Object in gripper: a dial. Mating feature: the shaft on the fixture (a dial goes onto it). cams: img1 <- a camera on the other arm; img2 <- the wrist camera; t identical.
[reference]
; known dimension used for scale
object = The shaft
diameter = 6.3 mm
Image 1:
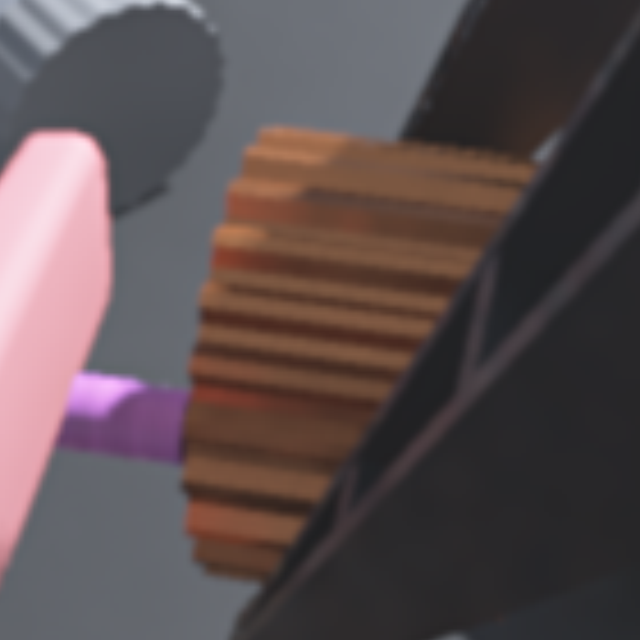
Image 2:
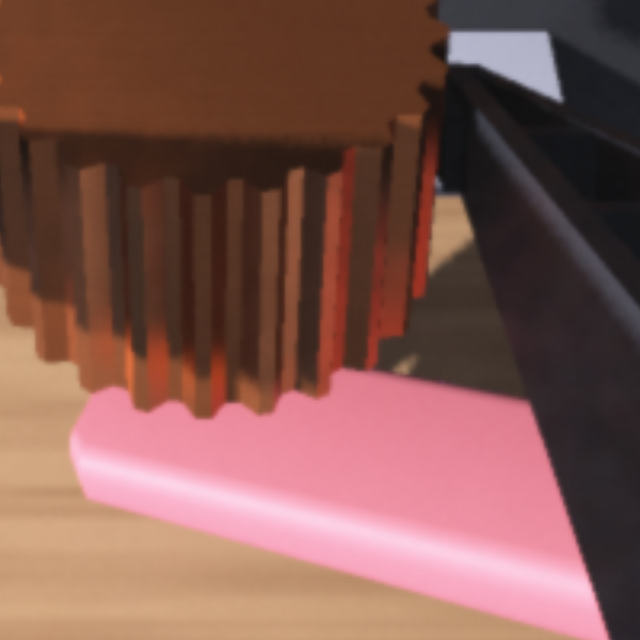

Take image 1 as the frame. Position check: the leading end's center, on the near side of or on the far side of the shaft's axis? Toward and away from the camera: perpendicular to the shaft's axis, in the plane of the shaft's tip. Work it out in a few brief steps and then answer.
Image 1: leading end at (245, 350), shaft at (188, 428)
Image 2: leading end at (211, 242), shaft at (224, 202)
Let g be the gap along the axis, d the offset away from image 1's camera, and s the offset downward in image 1
s ≈ -6.8 mm
In image 1 it looks 3.6 mm out along the axis: 0.98 g + 0.2 d = 3.6
In image 2 it looks -1.2 mm across the axis (right is positive): -0.59 d + 0.81 s = -1.2
Solving: g = 5.2 mm, d = -7.3 mm
Final answer: Near side

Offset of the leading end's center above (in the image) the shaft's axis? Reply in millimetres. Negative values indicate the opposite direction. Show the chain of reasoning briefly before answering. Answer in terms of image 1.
Leading end at (245, 350), shaft at (188, 428)
Gap along the axis ≈ 5.2 mm
Pushed straight on, it lands at (181, 341)
Its miss has a component of 84.9 px toward the top of the picture
Scale that way ≈ 12.4 px/mm
Offset = 84.9 / 12.4 = 6.8 mm
Final answer: +6.8

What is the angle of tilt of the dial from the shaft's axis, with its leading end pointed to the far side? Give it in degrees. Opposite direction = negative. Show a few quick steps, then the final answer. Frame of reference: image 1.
If it were straight, the dial would be seen about 80° from end-on
It's seen about 78° from end-on
Its tail end leans 80 - 78 = 2° to the near side, so its leading end points to the far side
Final answer: +2
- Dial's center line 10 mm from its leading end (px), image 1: (370, 368)
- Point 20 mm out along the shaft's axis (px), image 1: (427, 460)
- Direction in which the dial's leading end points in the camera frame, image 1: [-0.98, -0.13, 0.12]
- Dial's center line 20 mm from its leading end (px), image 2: (211, 54)
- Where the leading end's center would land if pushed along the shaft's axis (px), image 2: (213, 287)

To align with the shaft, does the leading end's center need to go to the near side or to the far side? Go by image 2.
Far side

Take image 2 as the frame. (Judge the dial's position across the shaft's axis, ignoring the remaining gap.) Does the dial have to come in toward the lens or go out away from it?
out
